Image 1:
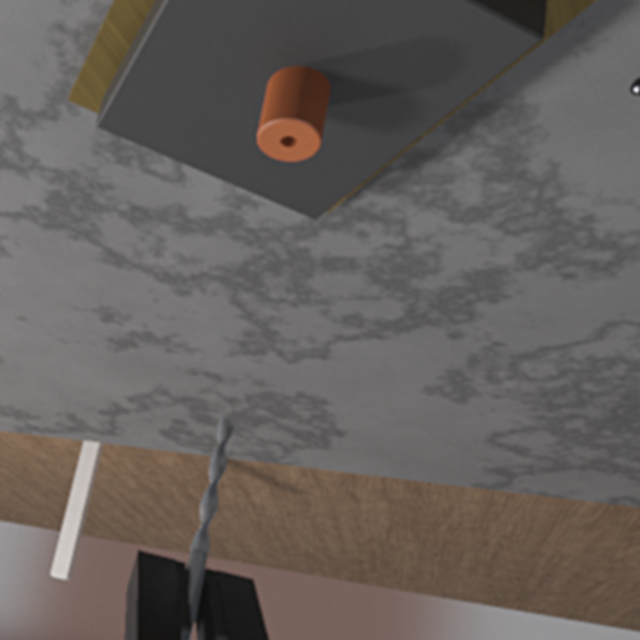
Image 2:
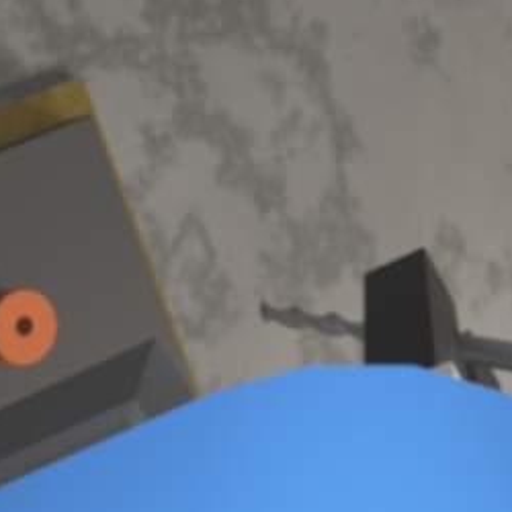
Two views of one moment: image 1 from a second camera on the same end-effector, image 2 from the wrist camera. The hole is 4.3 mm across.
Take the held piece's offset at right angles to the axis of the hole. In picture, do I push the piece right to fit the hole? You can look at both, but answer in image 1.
Yes
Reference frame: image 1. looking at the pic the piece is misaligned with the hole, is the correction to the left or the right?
to the right
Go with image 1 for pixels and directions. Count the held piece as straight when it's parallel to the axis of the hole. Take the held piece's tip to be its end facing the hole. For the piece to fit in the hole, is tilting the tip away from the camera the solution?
No
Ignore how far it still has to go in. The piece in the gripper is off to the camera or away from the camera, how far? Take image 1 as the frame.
Away from the camera, 2.6 mm.
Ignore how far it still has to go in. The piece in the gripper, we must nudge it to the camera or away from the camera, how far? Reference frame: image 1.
To the camera, 2.6 mm.
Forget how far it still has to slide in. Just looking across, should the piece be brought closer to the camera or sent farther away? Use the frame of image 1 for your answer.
closer
